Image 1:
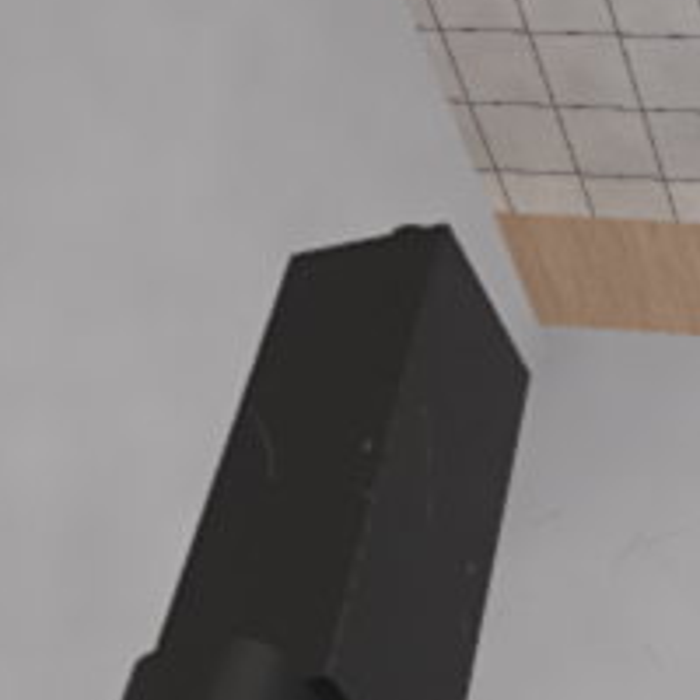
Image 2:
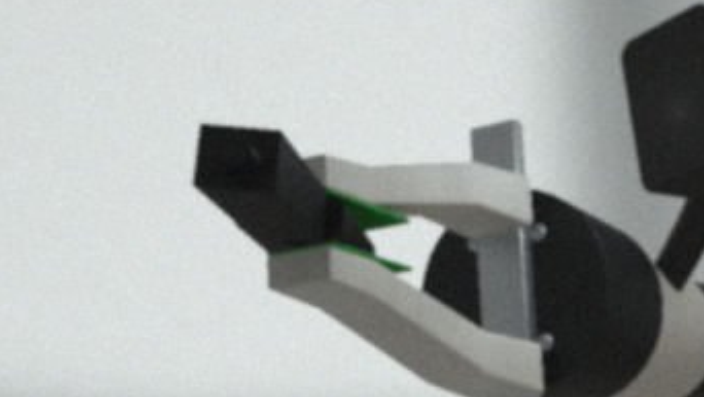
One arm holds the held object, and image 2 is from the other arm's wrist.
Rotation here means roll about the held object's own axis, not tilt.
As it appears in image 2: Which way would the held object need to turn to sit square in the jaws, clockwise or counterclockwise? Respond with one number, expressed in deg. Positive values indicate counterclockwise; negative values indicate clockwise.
9.1

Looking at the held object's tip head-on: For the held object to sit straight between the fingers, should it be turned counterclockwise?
Yes
